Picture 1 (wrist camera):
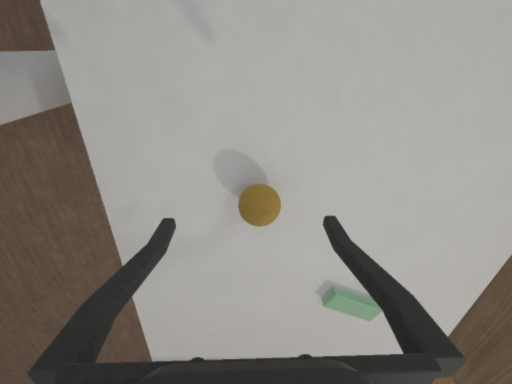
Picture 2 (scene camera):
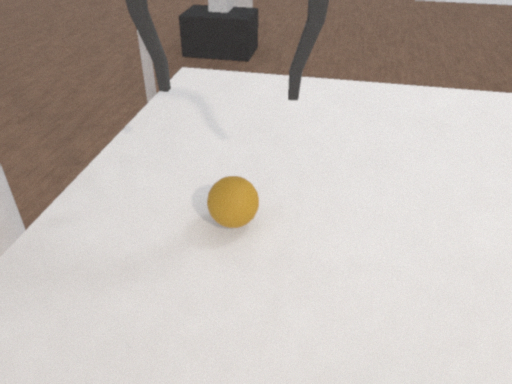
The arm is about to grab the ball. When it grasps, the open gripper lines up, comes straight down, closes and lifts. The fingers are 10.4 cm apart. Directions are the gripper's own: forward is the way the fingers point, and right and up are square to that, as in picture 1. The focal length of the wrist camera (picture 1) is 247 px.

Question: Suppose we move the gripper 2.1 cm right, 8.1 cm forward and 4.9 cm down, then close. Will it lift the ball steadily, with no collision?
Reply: Yes.

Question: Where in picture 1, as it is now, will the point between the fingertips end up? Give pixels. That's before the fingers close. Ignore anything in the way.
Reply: [268, 212]

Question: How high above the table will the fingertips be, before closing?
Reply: 2.7 cm

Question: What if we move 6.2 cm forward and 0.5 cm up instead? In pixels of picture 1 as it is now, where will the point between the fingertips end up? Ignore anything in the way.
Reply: [249, 176]

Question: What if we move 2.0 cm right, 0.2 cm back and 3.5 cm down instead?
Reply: [276, 260]

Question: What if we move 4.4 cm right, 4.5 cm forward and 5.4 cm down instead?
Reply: [295, 237]

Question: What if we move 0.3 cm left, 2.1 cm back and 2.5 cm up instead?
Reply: [244, 209]

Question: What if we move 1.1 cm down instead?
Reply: [250, 234]

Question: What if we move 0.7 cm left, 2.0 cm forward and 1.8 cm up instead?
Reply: [239, 186]

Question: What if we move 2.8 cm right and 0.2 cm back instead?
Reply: [289, 223]
